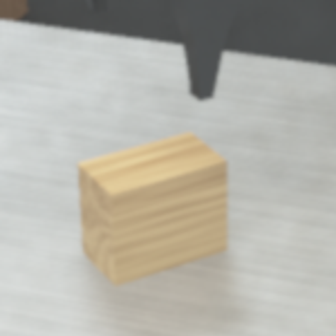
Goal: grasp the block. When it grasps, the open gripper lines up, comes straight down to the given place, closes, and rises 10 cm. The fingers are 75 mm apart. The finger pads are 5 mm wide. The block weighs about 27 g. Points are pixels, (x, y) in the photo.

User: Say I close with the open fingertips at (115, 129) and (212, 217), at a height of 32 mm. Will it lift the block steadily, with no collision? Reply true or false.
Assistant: true
